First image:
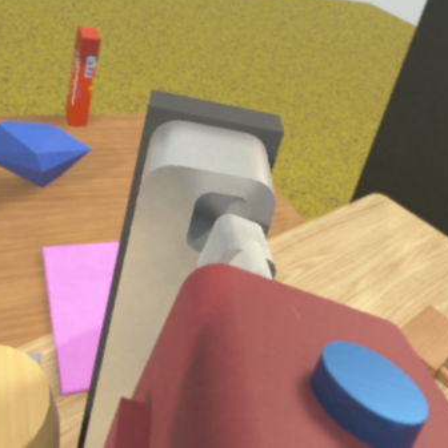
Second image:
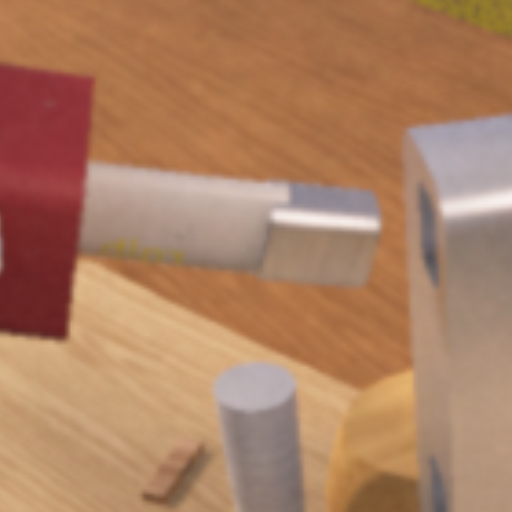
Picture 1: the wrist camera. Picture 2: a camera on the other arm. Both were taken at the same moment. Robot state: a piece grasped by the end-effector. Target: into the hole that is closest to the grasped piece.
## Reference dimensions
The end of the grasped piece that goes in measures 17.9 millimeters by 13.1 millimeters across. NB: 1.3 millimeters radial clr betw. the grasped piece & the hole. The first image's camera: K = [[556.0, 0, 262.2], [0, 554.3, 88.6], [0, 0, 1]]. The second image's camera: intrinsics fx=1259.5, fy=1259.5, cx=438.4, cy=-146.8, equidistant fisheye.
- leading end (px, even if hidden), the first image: (229, 248)
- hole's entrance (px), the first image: (218, 224)
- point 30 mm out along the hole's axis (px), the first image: (219, 304)
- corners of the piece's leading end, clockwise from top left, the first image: (221, 210), (265, 227), (238, 284), (194, 269)
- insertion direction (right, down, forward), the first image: [-0.09, -0.39, 0.92]
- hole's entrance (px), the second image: (428, 235)
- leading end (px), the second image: (368, 239)
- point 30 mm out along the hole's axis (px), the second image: (277, 254)
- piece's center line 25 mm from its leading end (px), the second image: (241, 227)
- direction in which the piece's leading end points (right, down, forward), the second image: [0.95, 0.16, 0.27]
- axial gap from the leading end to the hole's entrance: 1.2 cm
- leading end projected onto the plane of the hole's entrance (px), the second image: (430, 231)
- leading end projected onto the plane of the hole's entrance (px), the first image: (228, 219)

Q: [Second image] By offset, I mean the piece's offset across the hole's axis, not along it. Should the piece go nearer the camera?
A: No

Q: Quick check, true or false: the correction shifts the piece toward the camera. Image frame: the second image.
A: False

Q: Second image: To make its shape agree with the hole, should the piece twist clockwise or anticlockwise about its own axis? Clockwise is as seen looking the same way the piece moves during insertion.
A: anticlockwise

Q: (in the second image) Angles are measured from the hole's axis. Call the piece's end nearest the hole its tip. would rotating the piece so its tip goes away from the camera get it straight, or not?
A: no

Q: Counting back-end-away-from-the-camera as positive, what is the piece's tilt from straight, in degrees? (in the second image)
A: -7 degrees

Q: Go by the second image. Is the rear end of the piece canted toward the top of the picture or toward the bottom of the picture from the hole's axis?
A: up

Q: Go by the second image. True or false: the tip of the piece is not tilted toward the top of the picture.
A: True
